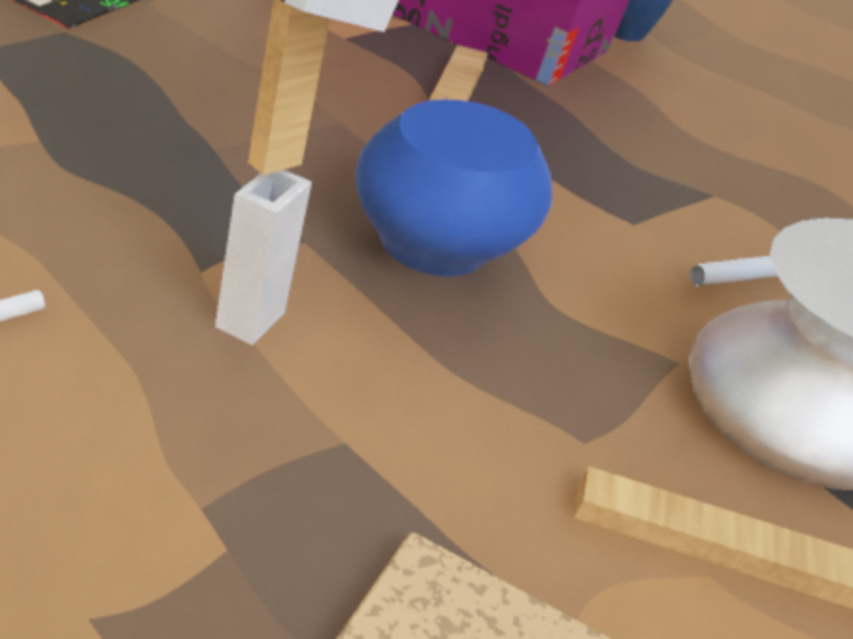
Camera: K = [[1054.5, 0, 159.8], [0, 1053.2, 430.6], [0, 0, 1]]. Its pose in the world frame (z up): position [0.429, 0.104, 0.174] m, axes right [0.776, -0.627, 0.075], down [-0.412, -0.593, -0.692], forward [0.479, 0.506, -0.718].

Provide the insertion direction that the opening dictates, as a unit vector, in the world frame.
[0.00, 0.00, -1.00]
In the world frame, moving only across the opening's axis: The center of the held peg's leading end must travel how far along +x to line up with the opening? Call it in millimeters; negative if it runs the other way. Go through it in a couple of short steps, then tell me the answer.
Move right ≈ 0.7 mm, along [0.66, -0.75, 0.00]
Move to the far side ≈ -4.6 mm, along [0.75, 0.66, 0.00]
x: 0.7 × 0.66 + -4.6 × 0.75 = -3.0 mm
So: -3.0
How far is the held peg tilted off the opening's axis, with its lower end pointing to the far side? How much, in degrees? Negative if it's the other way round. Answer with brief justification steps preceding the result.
Lower end at (274, 163)
30 mm back along its center line: (296, 39)
If it were straight, that would be at (296, 39)
The difference has a component of 0.0 px to the near side
At about 2.12 px/mm, that's 0.0 / 2.12 = 0.0 mm
Its upper end leans asin(0.0 / 30) = 0° that way
So: 0
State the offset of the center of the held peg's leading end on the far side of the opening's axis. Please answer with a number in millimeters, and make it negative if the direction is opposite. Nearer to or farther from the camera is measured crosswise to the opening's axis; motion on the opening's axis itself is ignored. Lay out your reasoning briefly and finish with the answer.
Lower end at (274, 163), opening at (273, 186)
Gap along the axis ≈ 3.3 mm
Pushed straight in, it lands at (272, 175)
Its miss has a component of 10.8 px to the far side
Scale that way ≈ 2.33 px/mm
Offset = 10.8 / 2.33 = 4.6 mm
So: 4.6
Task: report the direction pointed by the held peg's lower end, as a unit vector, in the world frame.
[0.00, 0.00, -1.00]
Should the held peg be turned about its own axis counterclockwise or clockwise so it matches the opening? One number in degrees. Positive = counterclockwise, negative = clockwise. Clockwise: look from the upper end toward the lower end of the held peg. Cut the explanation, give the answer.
24
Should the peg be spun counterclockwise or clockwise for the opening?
Counterclockwise
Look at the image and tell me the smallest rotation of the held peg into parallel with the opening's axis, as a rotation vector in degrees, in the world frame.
[0, 0, 0]
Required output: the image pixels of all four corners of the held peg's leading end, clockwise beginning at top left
(248, 162), (286, 151), (301, 164), (262, 175)
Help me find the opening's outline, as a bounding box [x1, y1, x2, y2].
[249, 171, 298, 202]
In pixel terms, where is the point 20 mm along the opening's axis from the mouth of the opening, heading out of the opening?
(287, 108)
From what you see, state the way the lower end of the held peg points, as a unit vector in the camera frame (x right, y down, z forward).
[-0.08, 0.69, 0.72]
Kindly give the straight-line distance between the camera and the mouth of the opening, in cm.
25.2 cm
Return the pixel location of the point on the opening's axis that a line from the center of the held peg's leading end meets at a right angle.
(276, 174)
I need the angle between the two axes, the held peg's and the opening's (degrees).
0
